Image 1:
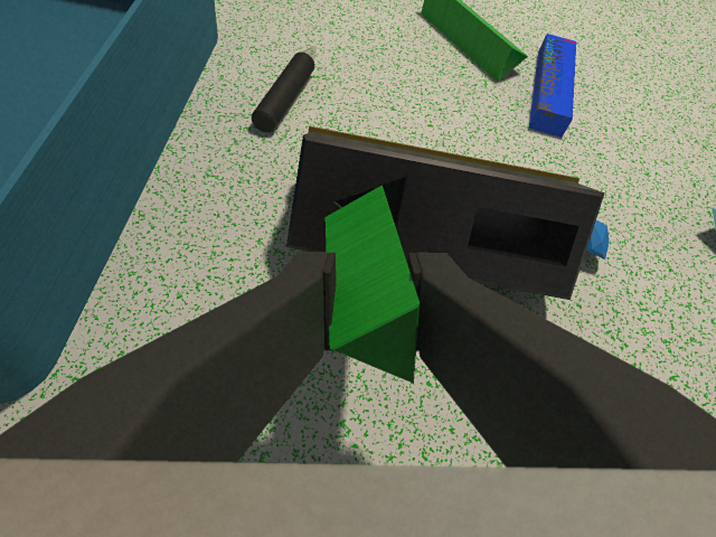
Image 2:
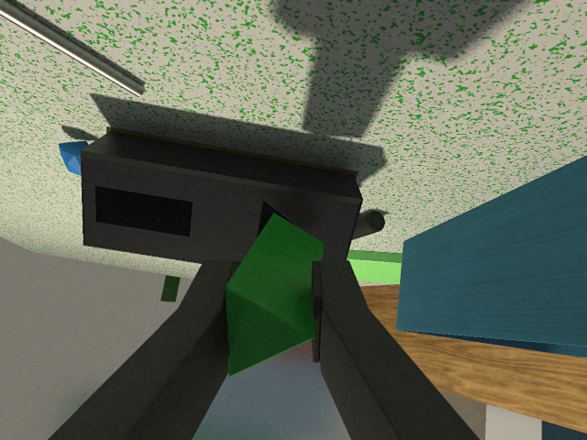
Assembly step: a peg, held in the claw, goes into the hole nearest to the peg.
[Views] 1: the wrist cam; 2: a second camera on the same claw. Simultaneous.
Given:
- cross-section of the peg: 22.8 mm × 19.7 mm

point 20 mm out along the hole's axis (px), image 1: (378,221)

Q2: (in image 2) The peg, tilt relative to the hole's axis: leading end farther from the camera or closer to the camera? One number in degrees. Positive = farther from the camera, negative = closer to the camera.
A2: +12

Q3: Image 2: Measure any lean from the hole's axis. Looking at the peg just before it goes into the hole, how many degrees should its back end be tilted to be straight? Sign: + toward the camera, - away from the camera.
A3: -12°
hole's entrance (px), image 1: (377,209)
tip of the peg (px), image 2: (290,241)
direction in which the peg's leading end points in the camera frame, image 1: [-0.07, -0.48, 0.87]
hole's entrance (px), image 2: (277,234)

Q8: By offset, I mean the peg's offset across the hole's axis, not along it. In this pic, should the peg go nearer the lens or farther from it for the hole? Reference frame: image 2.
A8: Farther

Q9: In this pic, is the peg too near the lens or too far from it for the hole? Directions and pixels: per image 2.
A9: Too near

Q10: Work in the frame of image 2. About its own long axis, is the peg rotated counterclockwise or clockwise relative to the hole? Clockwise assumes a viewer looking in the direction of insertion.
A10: counterclockwise
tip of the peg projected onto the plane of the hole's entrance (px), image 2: (290,232)

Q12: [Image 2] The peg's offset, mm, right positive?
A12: 5.3 mm

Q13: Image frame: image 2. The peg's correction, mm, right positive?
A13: -5.3 mm

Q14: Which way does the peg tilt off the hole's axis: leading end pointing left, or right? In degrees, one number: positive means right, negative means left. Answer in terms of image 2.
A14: +6

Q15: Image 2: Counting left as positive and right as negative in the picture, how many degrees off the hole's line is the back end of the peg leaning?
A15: 6°
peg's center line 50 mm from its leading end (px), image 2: (272,291)
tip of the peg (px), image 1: (362,215)
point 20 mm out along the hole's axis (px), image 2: (275,259)
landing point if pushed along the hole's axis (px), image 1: (362,211)
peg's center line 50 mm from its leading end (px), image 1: (376,289)
